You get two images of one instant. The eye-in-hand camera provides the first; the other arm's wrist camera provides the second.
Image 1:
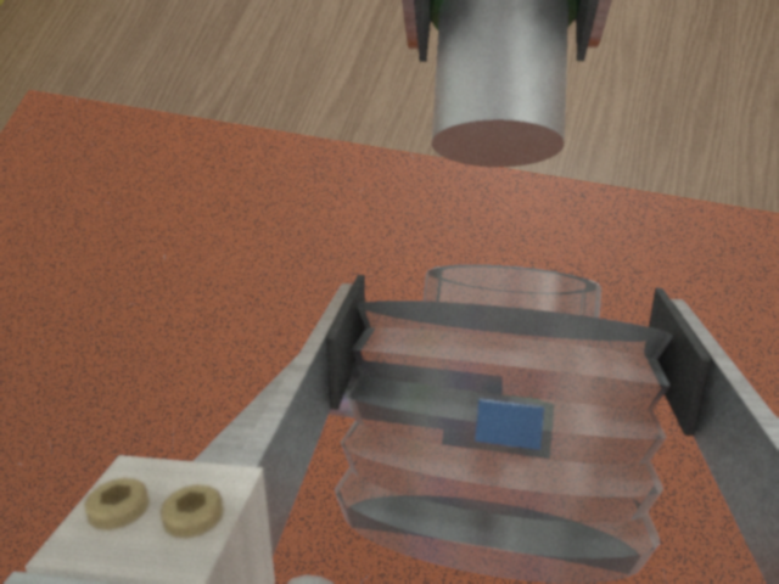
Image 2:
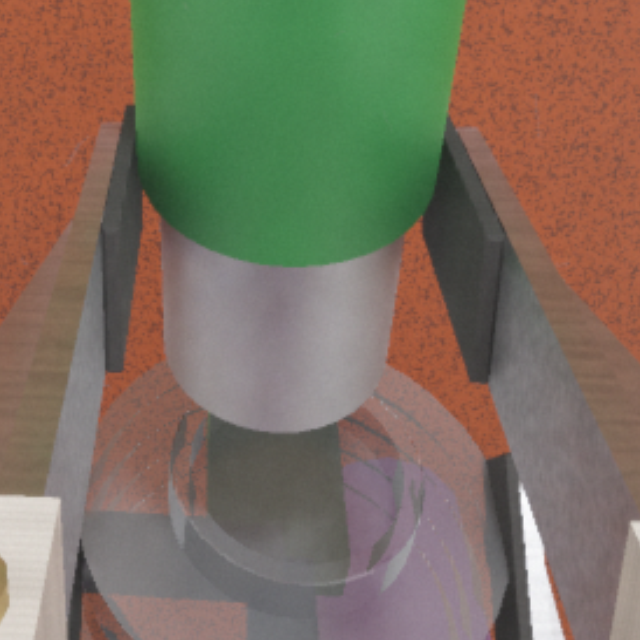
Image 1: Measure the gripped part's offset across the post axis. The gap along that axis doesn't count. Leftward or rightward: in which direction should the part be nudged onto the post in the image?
Leftward

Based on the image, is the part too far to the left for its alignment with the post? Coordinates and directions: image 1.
No

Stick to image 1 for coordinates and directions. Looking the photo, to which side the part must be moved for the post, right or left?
Left

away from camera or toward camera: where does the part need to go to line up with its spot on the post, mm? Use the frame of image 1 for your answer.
toward camera, 1 mm

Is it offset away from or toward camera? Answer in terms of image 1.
Away

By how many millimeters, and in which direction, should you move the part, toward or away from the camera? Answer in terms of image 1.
1 mm toward the camera

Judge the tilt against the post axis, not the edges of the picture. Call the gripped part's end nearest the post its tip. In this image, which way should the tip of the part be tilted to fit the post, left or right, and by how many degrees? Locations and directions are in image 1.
Left, 3.0 degrees

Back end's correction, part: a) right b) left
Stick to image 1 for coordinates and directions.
a
